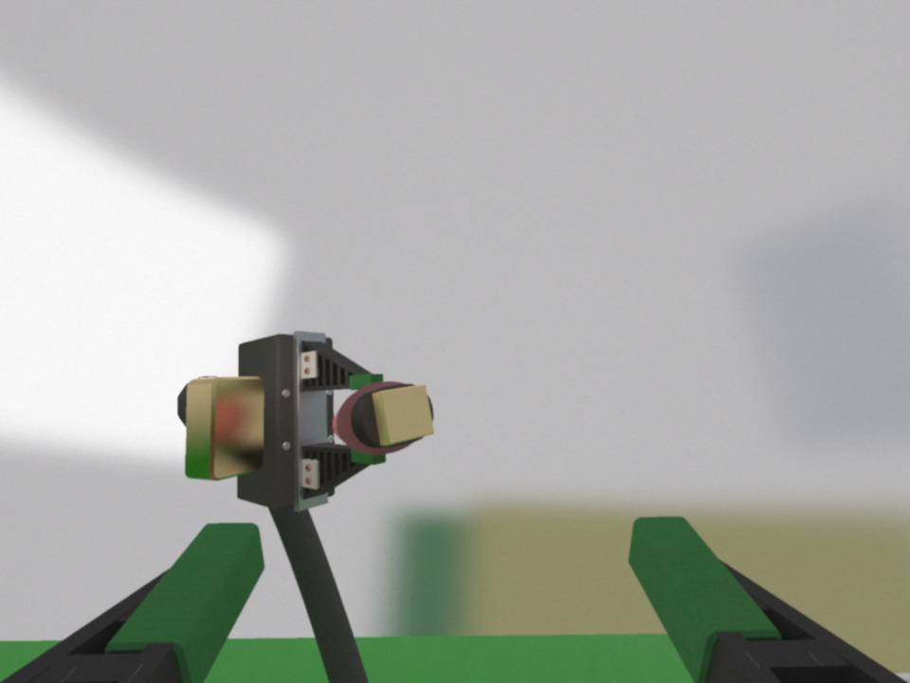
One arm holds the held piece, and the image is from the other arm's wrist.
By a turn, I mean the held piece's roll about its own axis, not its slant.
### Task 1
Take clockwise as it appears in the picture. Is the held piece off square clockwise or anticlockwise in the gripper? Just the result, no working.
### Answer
Anticlockwise
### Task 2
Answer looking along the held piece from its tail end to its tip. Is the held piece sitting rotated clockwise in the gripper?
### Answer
Yes
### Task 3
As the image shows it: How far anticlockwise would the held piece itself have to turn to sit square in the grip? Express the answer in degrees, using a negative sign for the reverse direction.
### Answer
-6
